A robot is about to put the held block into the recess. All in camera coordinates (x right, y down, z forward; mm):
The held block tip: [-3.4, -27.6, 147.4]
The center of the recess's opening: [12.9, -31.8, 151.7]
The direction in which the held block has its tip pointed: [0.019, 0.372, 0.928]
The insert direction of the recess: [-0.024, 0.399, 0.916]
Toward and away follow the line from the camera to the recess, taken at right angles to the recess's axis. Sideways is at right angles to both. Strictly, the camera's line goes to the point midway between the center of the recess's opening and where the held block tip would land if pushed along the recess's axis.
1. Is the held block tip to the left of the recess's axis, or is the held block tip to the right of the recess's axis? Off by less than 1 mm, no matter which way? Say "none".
Left

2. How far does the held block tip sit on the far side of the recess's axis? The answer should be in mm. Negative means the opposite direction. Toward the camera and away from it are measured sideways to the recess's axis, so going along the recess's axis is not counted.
-6.9

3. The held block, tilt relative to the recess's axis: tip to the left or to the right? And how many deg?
2 degrees right
